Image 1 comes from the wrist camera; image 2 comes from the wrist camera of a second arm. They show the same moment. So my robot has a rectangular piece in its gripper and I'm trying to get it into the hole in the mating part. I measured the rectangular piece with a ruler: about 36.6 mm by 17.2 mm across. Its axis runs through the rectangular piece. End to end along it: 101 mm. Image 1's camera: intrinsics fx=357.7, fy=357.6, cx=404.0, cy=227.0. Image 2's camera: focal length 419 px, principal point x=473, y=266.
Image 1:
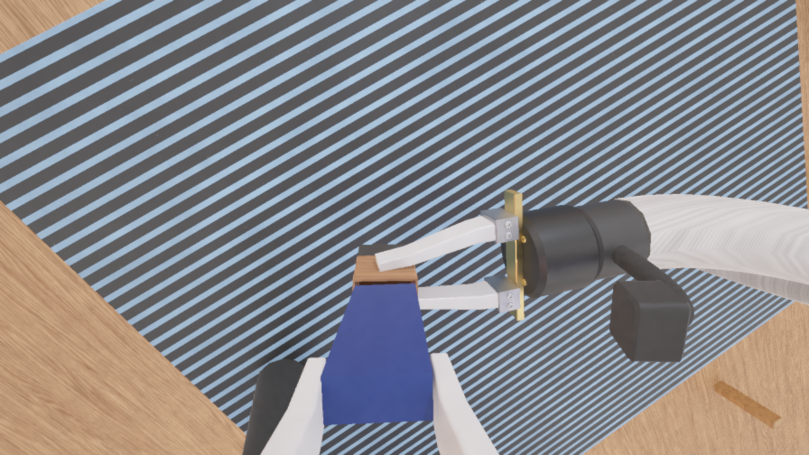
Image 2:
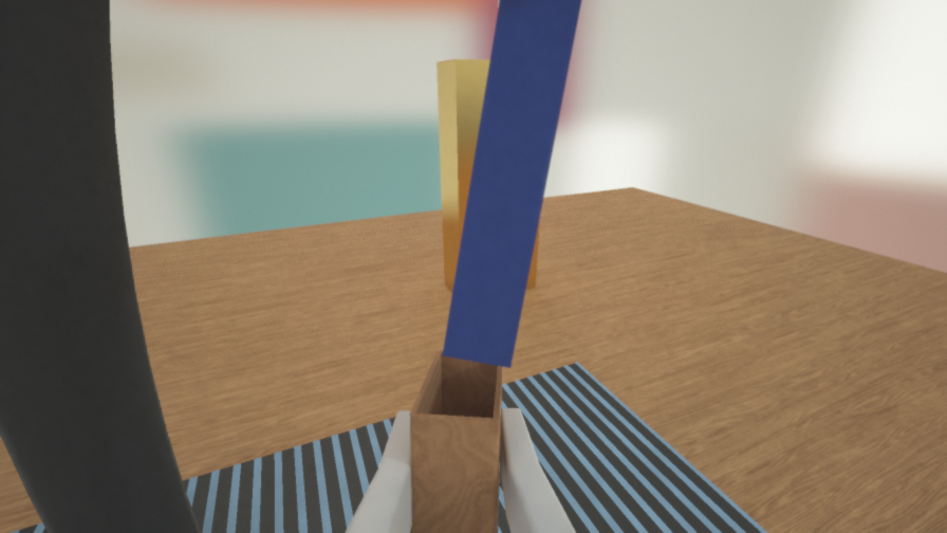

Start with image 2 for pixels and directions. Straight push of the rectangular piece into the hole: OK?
No. Swing the rectangular piece's rear end 9° to the left, pivoting on its tip. Shift the rectangular piece 4.7 mm to the left. Then guide it straight in.
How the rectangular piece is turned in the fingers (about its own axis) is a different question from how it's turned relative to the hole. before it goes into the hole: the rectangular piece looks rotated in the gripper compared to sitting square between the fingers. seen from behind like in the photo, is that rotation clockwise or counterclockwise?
counterclockwise
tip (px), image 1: x=385, y=298
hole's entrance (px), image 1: x=385, y=294
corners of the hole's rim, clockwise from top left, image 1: x=354, y=281, x=415, y=280, x=415, y=307, x=355, y=309
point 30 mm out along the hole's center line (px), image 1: x=386, y=319
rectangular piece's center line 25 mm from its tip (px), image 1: x=384, y=313
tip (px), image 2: x=479, y=337
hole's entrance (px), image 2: x=463, y=380
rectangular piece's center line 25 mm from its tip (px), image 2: x=494, y=252
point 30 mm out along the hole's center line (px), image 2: x=463, y=281
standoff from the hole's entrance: 13.7 mm
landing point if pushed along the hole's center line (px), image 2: x=478, y=380
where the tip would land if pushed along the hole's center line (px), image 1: x=385, y=288
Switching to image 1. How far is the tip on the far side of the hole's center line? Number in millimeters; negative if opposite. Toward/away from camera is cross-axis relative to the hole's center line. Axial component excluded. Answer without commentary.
-4.7
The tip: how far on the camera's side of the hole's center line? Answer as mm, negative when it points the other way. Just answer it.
4.7
